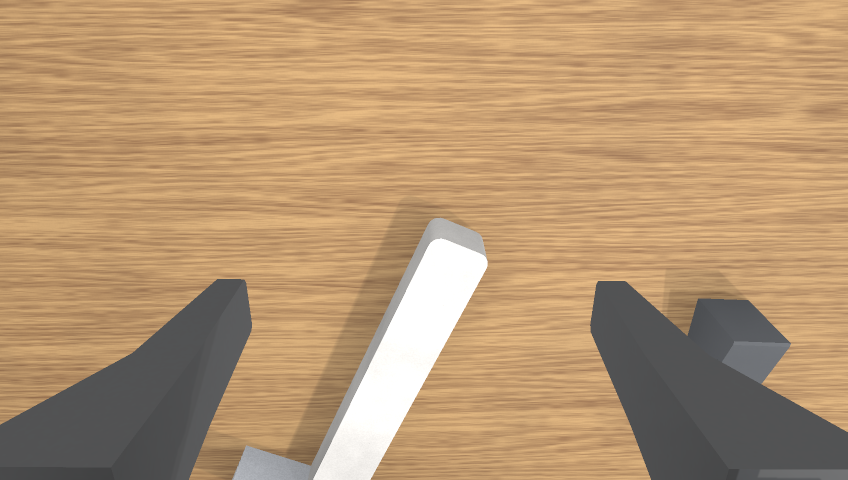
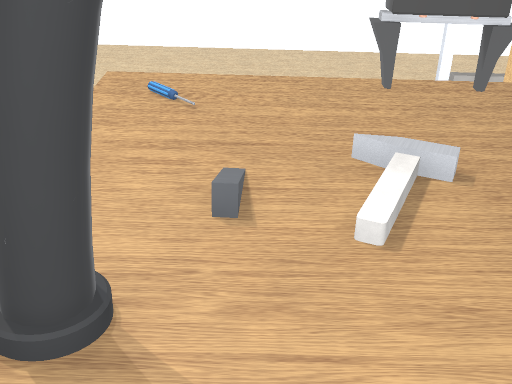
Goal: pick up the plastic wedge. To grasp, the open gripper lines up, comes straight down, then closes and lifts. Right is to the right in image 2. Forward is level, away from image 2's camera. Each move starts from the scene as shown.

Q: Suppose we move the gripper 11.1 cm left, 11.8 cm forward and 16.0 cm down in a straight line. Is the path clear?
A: No

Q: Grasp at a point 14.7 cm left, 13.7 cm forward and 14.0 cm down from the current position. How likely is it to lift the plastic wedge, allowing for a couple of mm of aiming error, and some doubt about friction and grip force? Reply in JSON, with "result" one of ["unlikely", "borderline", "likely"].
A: {"result": "borderline"}

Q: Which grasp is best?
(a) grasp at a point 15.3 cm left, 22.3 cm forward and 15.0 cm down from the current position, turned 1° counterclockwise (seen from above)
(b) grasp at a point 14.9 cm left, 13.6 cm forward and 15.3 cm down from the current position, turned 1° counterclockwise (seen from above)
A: (b)

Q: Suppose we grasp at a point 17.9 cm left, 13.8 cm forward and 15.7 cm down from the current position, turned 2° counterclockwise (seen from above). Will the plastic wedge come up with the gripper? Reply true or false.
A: false

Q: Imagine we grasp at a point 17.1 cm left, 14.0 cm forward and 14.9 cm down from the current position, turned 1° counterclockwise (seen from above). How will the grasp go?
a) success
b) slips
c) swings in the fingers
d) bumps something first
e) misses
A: d

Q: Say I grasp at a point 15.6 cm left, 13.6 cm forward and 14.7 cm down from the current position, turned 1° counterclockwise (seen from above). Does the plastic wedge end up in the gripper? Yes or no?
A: Yes

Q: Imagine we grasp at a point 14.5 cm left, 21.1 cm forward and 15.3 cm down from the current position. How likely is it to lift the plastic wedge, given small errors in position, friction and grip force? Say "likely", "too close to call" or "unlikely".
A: unlikely

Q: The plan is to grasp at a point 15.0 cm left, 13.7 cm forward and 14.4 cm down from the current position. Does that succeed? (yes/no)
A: yes

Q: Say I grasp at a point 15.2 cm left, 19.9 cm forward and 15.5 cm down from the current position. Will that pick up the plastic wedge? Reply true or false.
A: false
